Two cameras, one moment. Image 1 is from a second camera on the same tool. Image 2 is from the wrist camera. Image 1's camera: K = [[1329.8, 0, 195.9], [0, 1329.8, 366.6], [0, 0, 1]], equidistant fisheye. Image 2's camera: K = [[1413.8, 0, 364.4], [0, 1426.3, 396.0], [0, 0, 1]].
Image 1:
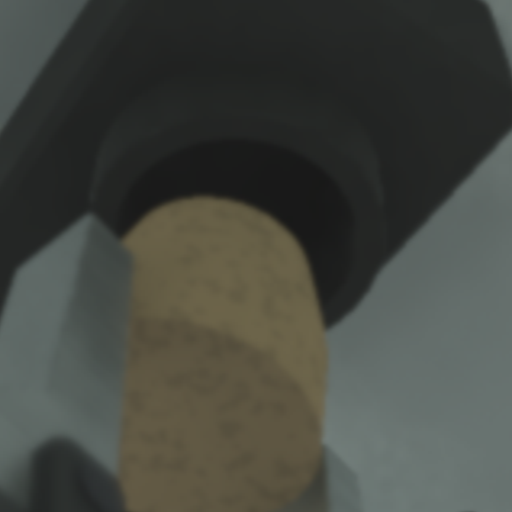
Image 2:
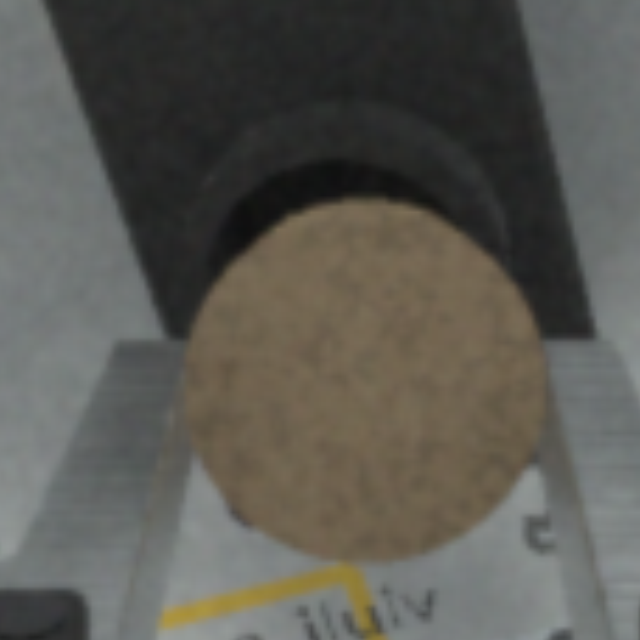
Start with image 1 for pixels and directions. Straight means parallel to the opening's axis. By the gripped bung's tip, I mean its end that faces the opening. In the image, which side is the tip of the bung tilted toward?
Right
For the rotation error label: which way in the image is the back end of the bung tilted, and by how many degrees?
Left, 9°
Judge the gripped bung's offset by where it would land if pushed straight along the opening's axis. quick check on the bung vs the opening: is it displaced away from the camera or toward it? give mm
toward the camera, 2.3 mm
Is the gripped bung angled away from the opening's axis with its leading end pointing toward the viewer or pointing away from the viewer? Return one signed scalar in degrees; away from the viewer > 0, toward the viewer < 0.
-3
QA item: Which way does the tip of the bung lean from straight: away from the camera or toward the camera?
The tip leans 3° toward the camera.
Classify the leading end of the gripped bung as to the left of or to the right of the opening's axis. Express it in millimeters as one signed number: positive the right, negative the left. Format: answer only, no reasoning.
-2.1
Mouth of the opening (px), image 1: (235, 242)
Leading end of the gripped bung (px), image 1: (216, 273)
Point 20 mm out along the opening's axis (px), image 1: (232, 350)
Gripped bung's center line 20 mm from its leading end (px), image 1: (182, 397)
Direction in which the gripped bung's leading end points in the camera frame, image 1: [0.19, -0.69, 0.70]
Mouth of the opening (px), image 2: (340, 296)
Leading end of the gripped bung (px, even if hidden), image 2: (364, 328)
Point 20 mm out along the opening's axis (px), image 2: (324, 369)
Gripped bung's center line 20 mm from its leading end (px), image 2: (364, 379)
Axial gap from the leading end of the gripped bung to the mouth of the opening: 9.5 mm
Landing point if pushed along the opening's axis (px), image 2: (370, 296)
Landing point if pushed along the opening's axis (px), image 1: (218, 226)
